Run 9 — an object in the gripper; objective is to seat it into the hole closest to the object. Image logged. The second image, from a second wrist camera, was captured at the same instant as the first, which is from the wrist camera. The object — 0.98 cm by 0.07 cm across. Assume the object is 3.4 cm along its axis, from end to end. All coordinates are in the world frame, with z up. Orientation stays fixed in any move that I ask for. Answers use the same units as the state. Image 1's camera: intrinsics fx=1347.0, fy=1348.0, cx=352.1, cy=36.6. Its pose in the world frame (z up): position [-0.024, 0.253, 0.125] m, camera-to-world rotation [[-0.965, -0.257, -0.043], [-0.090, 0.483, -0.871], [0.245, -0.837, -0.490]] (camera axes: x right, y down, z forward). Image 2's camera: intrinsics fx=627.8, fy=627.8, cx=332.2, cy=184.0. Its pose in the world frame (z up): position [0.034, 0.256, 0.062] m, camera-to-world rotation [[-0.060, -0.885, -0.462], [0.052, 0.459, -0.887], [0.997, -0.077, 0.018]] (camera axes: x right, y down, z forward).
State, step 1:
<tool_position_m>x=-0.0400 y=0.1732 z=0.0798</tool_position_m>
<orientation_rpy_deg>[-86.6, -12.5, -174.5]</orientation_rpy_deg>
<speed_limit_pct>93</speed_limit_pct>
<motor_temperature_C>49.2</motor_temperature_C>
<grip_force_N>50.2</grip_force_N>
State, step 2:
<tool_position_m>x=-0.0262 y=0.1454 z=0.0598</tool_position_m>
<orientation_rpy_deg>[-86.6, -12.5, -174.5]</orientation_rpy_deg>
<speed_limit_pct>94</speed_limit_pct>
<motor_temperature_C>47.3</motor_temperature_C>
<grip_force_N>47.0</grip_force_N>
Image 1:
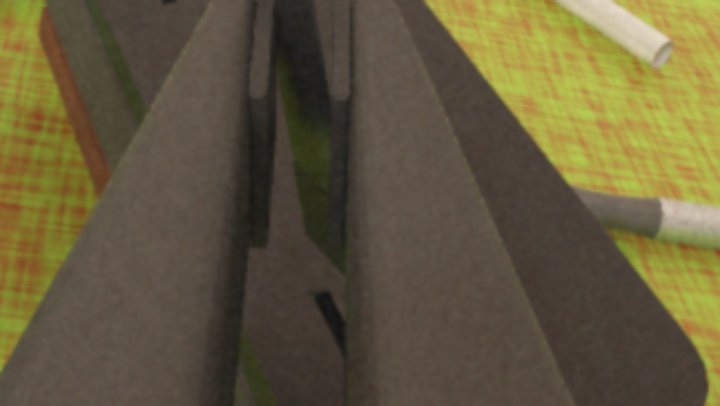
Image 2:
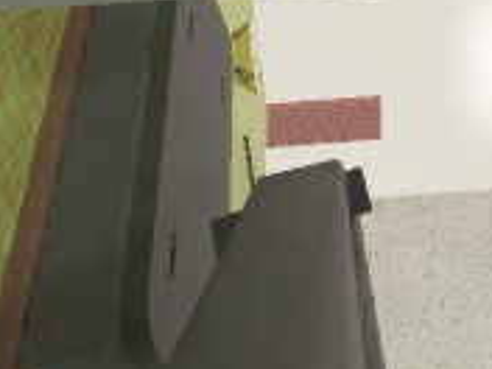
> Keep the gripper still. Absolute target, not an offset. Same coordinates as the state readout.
x=-0.0262 y=0.1454 z=0.0598
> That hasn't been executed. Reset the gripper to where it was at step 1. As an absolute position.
x=-0.0400 y=0.1732 z=0.0798
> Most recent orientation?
[-86.6, -12.5, -174.5]
